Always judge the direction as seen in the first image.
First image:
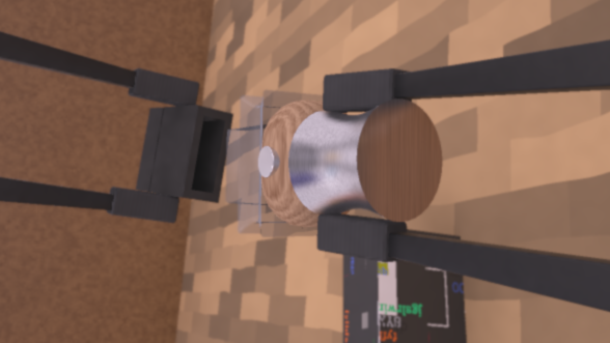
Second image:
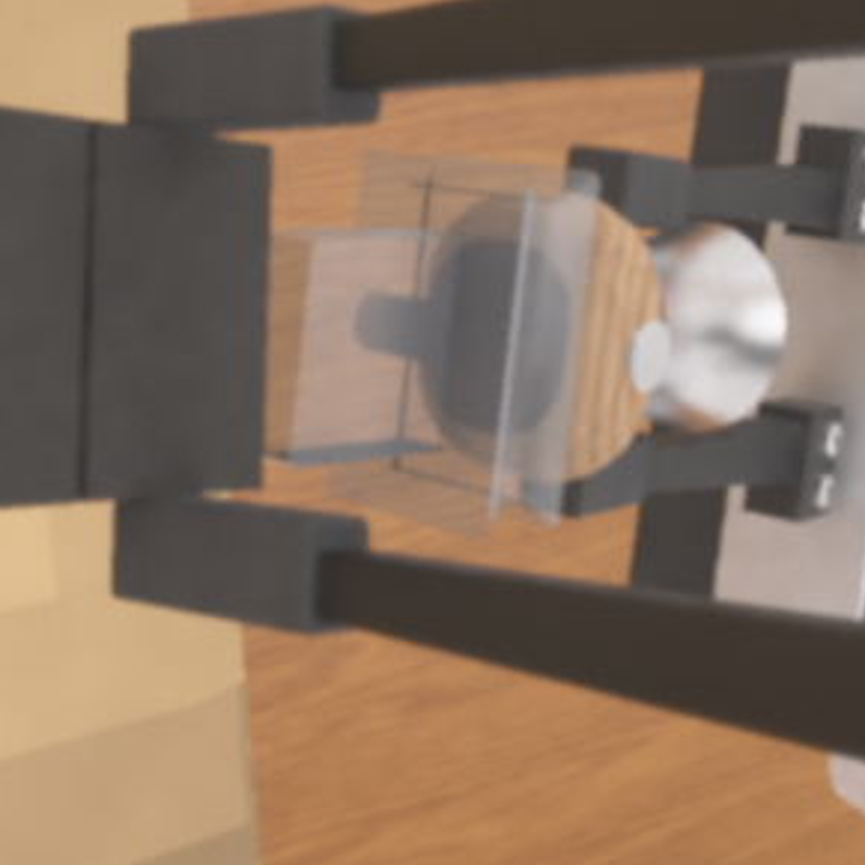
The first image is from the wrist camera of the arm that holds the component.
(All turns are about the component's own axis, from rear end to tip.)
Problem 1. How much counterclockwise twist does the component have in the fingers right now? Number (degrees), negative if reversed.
0
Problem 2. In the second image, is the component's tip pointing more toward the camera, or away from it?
toward
